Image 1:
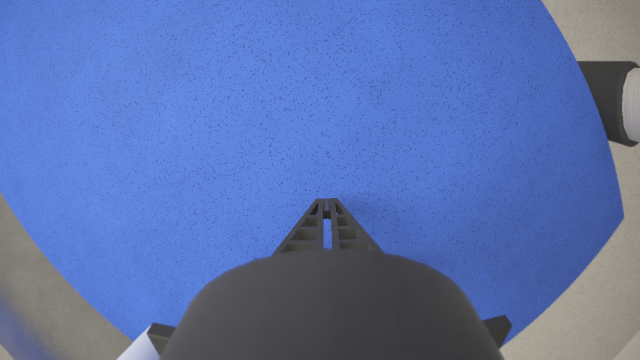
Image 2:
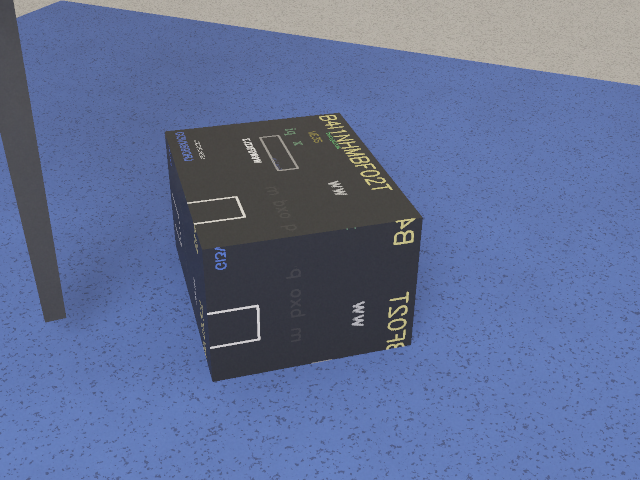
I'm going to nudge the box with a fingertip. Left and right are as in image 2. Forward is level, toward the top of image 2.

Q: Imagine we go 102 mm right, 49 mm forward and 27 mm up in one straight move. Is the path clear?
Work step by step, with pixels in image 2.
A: Path of the gripper's tip: (52, 307) to (383, 157)
Height above the table: 13 mm to 40 mm
After 40 mm, a finger hits the box at (189, 203).
Answer: No.
